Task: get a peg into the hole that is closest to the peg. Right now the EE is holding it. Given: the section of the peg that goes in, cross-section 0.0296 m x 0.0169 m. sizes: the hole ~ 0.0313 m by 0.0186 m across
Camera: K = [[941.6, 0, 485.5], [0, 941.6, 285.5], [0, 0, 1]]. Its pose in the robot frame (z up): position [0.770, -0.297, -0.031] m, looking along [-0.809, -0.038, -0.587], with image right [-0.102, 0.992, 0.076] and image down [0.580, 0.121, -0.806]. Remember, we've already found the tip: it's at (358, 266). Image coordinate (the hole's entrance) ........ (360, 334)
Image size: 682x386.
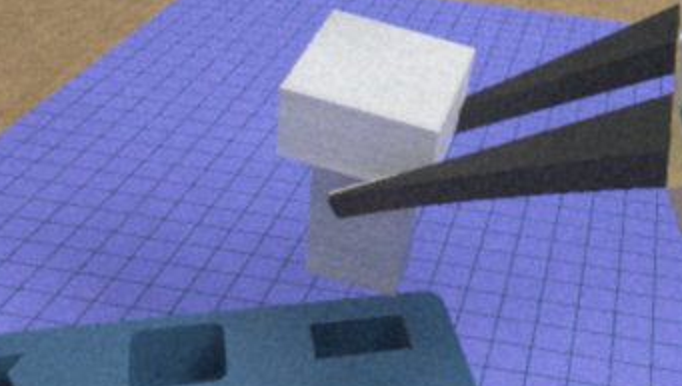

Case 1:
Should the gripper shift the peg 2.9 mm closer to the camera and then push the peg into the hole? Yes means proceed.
No. Tilt the peg's back end 5° left and 10° farther from the camera, pivoting on its tip. Roll it 26° counterclockwise, as seen from its back end. Then make that move, and guide it straight in.

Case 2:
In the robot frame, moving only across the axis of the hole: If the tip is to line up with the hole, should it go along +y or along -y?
+y

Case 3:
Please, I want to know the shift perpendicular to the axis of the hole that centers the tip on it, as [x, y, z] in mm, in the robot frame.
[2.7, 1.1, 0.0]

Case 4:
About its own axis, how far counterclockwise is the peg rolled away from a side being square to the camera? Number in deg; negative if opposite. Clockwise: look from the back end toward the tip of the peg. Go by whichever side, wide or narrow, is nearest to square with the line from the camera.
-13

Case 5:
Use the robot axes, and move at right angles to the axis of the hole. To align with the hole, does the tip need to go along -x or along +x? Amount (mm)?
2.7 mm +x

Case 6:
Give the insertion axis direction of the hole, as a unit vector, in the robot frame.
[0.00, 0.00, -1.00]

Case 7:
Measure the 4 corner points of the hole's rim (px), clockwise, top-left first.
(309, 322), (401, 313), (412, 347), (316, 358)

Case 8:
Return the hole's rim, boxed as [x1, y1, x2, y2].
[309, 313, 412, 358]

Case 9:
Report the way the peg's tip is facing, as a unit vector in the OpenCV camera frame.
[-0.18, 0.69, 0.70]

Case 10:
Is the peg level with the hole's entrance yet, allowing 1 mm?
no

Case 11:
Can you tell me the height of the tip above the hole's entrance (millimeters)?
25.8

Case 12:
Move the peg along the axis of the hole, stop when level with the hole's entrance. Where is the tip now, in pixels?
(358, 329)

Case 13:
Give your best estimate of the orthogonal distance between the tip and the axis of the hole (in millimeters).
3.0
